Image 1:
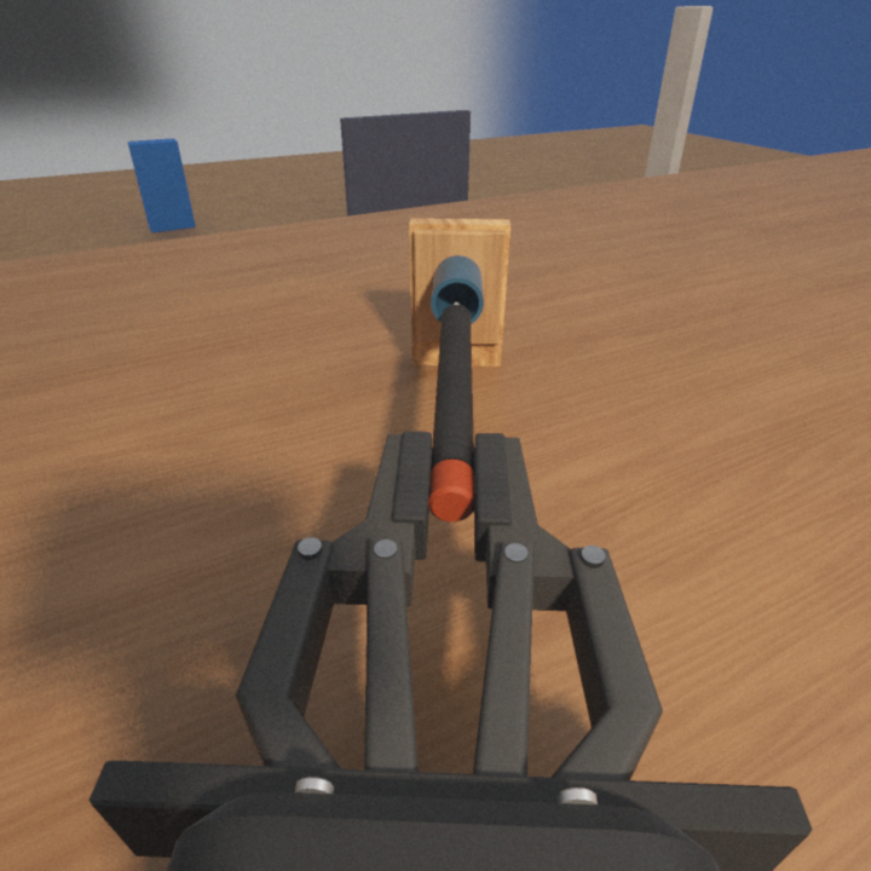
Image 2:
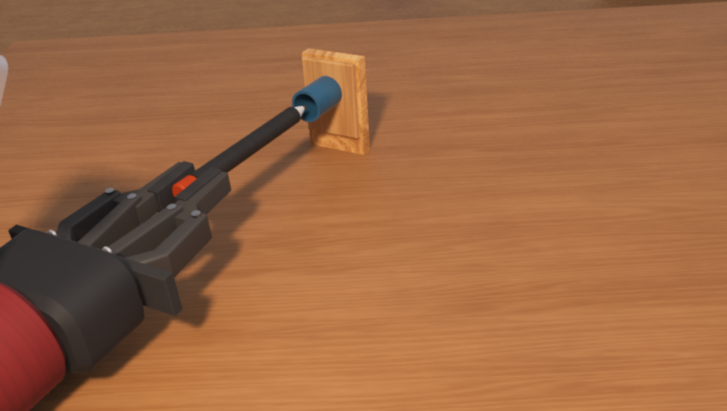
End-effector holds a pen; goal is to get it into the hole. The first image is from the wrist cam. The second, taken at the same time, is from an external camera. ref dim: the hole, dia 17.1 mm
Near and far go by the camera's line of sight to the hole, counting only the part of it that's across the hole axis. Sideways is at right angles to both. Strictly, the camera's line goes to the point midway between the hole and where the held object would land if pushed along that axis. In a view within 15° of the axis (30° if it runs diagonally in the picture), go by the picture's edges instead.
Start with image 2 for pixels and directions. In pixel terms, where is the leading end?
(305, 106)
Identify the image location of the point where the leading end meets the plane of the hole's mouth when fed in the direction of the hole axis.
(305, 106)
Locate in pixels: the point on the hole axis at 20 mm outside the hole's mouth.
(287, 119)
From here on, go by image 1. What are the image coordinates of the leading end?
(456, 303)
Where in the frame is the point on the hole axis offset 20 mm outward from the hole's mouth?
(456, 325)
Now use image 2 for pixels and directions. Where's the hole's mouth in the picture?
(305, 106)
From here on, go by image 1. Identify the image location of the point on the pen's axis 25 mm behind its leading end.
(455, 330)
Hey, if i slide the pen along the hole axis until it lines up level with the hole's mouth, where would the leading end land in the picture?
(456, 303)
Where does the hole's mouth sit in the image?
(457, 303)
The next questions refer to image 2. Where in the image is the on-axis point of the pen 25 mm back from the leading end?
(282, 122)
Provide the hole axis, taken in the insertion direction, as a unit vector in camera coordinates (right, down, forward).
[0.49, -0.46, 0.74]
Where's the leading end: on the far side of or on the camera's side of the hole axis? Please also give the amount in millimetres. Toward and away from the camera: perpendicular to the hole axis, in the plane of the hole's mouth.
0.3 mm to the far side
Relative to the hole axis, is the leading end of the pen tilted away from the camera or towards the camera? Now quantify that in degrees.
0 deg
